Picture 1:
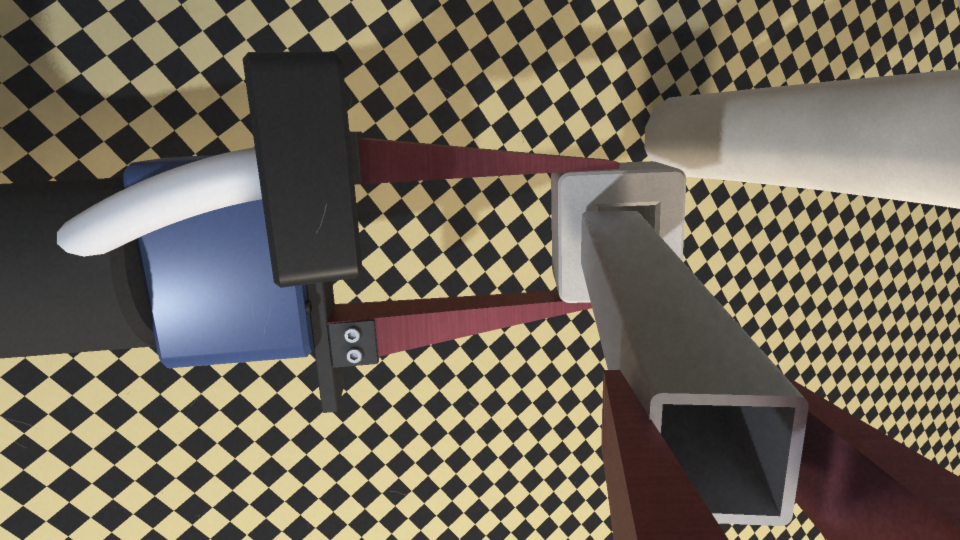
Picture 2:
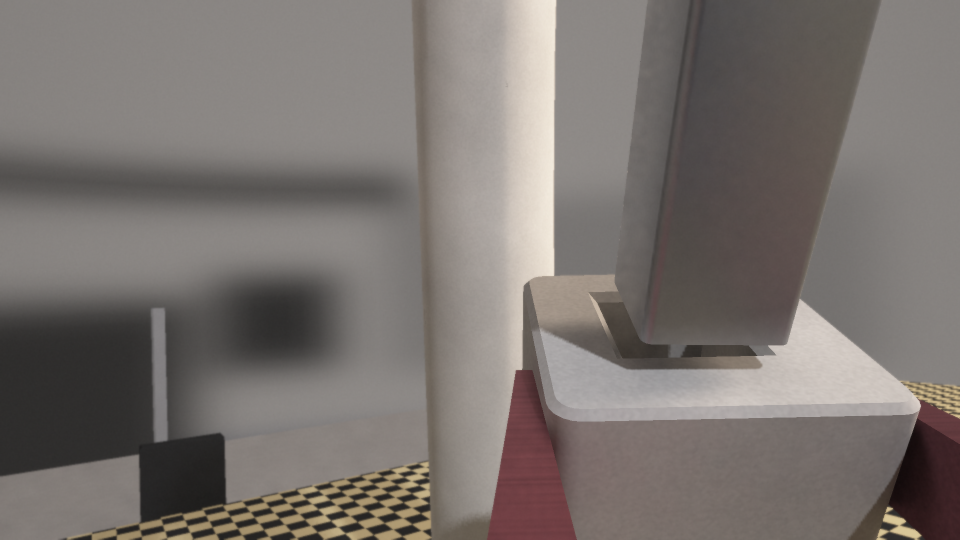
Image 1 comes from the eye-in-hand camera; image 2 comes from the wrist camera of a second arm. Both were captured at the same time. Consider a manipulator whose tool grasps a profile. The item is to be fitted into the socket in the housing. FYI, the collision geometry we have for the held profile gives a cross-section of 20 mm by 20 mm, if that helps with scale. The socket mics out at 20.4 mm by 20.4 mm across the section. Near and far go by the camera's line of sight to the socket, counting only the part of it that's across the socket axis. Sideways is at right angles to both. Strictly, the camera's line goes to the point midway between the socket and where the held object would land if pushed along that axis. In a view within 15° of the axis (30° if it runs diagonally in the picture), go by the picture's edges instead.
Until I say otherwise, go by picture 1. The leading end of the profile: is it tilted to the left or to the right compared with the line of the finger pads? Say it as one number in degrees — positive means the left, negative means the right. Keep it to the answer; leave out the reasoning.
-6

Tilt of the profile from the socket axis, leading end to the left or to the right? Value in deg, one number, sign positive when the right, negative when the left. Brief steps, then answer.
Leading end at [609, 239]
50 mm back along its center line: [630, 280]
If it were straight, that would be at [640, 276]
The difference has a component of 9.7 px to the left
At about 3.71 px/mm, that's 9.7 / 3.71 = 2.6 mm
Its back end leans asin(2.6 / 50) = 3° that way, so its leading end points to the right
So: +3

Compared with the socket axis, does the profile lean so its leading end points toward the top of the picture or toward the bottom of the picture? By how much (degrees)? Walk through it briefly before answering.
Leading end at [609, 239]
50 mm back along its center line: [630, 280]
If it were straight, that would be at [640, 276]
The difference has a component of 4.2 px toward the bottom of the picture
At about 3.55 px/mm, that's 4.2 / 3.55 = 1.2 mm
Its back end leans asin(1.2 / 50) = 1° that way, so its leading end points toward the top of the picture
So: 1° up

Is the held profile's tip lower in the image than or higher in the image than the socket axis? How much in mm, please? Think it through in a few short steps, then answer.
Leading end at [609, 239], socket at [626, 234]
Gap along the axis ≈ 5.6 mm
Pushed straight in, it lands at [607, 236]
Its miss has a component of 1.7 px toward the bottom of the picture
Scale that way ≈ 2.71 px/mm
Offset = 1.7 / 2.71 = 0.6 mm
So: 0.6 mm lower

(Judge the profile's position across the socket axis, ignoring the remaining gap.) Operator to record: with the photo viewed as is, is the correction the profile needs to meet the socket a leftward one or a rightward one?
Rightward

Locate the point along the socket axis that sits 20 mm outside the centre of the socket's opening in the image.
[638, 246]

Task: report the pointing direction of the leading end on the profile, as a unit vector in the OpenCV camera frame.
[0.10, -0.28, 0.95]

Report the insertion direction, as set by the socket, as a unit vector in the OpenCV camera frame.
[0.05, -0.26, 0.96]

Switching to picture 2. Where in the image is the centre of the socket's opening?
[671, 320]

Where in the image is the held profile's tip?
[692, 308]

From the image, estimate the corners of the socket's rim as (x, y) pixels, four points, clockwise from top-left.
[597, 295], [710, 292], [762, 350], [624, 353]

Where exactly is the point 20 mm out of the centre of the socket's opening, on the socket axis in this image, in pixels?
[686, 202]

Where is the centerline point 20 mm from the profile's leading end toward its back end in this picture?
[717, 178]

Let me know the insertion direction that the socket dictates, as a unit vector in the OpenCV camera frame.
[0.02, 0.92, 0.39]

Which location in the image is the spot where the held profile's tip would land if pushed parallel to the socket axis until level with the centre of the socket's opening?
[688, 341]

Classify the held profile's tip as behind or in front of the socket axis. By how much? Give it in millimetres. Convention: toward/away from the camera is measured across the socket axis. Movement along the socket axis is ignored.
6.5 mm in front

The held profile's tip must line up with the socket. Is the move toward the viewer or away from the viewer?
away
